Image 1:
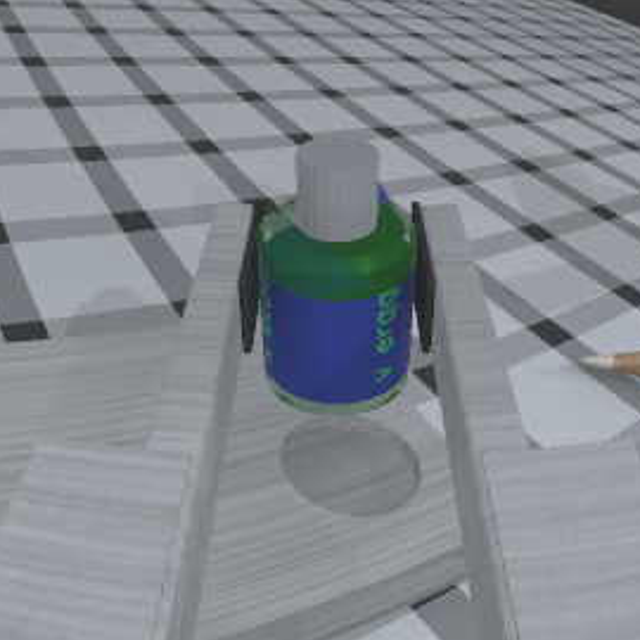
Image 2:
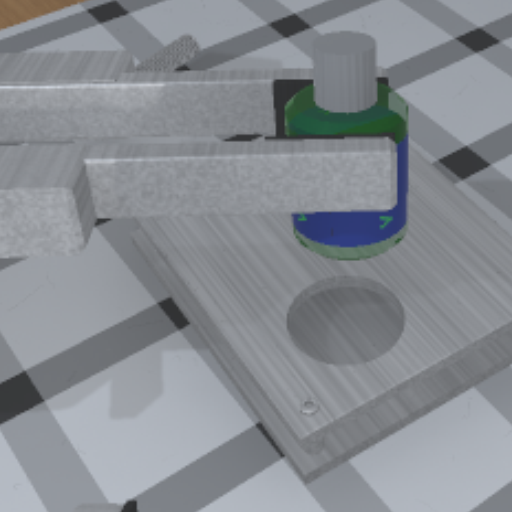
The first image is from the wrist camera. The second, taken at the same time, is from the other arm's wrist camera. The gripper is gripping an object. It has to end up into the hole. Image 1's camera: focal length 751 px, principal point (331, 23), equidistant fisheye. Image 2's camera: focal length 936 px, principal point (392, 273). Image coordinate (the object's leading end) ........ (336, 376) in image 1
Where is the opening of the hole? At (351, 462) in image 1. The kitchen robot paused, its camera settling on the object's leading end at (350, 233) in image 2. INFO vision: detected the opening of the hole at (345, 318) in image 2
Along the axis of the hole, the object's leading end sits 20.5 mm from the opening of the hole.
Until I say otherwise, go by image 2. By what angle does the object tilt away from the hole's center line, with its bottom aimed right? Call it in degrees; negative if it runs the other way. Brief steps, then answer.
Bottom at (350, 233)
30 mm back along its center line: (346, 109)
If it were straight, that would be at (347, 125)
The difference has a component of 0.1 px left
At about 4.97 px/mm, that's 0.1 / 4.97 = 0.0 mm
Its upper end leans asin(0.0 / 30) = 0° that way
Answer: 0
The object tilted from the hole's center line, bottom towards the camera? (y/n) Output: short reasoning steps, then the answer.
If it were straight, the object would be seen about 46° from end-on
It's seen about 57° from end-on
Its upper end leans 57 - 46 = 11° away from the camera, so its bottom points towards the camera
Answer: yes
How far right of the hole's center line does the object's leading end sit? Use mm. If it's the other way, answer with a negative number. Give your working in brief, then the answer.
Bottom at (350, 233), hole at (345, 318)
Gap along the axis ≈ 20.5 mm
Pushed straight in, it lands at (352, 295)
Its miss has a component of 7.5 px right
Scale that way ≈ 4.25 px/mm
Offset = 7.5 / 4.25 = 1.8 mm
Answer: +1.8
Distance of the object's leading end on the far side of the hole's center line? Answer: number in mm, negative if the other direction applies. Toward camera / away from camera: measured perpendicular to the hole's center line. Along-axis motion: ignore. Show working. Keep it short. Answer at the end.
Image 2: bottom at (350, 233), hole at (345, 318)
Image 1: bottom at (336, 376), hole at (351, 462)
Let g be the gap along the axis, d the offset away from image 2's camera, and s the offset to the right in image 2
s ≈ 1.8 mm
In image 2 it looks 18.8 mm out along the axis: 0.65 g + 0.76 d = 18.8
In image 1 it looks 14.2 mm out along the axis: 0.69 g - 0.18 d + 0.7 s = 14.2
Solving: g = 20.6 mm, d = 7.1 mm
Answer: +7.1
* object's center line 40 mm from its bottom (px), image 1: (337, 177)
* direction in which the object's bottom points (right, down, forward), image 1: [0.00, 0.97, 0.25]
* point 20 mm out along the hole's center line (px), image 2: (343, 258)
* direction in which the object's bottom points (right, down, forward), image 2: [0.00, 0.82, 0.58]
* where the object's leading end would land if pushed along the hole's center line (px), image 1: (314, 451)
